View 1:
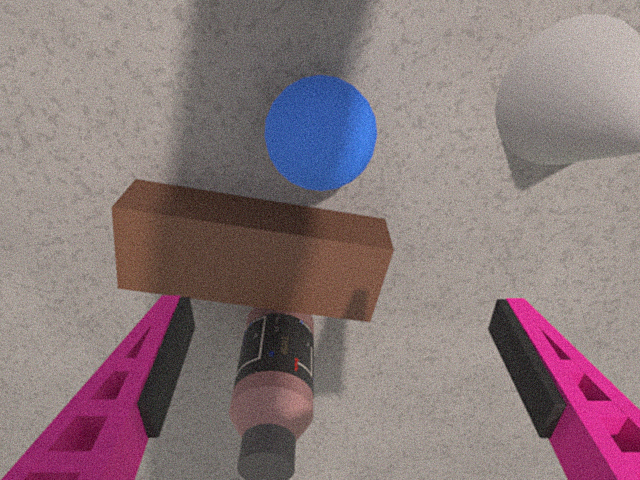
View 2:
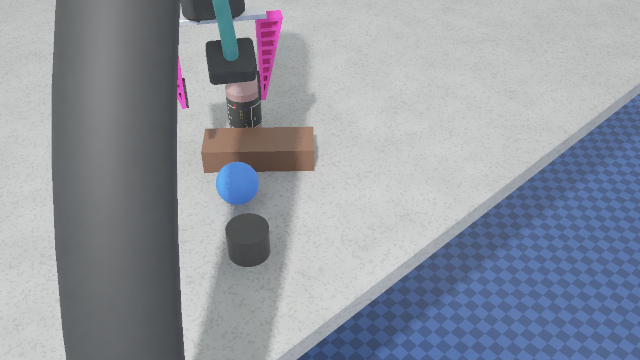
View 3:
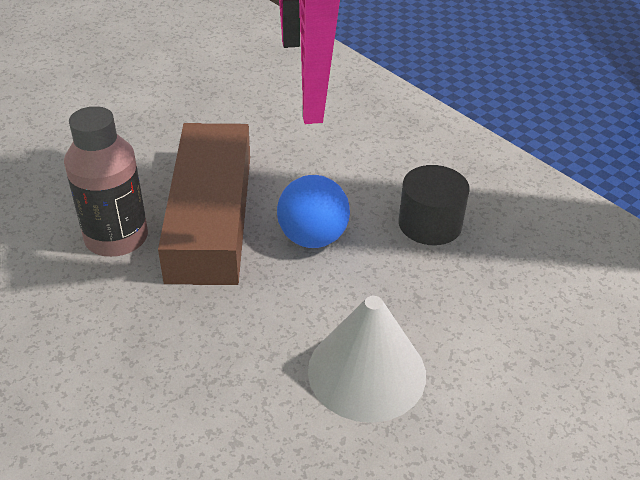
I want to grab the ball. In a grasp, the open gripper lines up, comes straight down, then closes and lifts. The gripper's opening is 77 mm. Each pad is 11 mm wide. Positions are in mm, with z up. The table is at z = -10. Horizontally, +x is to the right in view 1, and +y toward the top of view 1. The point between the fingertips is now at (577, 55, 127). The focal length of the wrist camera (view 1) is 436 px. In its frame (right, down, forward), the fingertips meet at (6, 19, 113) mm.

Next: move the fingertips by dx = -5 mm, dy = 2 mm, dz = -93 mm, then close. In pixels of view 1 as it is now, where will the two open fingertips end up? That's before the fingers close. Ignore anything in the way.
(231, 165) and (406, 167)

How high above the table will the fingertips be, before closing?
44 mm

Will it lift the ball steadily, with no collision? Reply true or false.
false

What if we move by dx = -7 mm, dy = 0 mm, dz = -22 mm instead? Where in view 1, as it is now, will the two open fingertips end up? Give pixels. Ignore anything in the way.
(187, 262) and (442, 264)

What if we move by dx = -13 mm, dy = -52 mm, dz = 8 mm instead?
(169, 459) and (421, 460)

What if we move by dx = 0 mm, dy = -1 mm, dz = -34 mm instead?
(218, 244) and (454, 246)

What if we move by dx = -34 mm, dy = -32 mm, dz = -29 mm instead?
(130, 326) and (348, 328)

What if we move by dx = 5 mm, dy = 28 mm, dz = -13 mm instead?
(208, 192) and (516, 195)

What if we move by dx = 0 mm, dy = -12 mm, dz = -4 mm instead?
(203, 335) and (476, 336)

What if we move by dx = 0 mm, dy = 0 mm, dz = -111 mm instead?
(248, 155) and (411, 157)
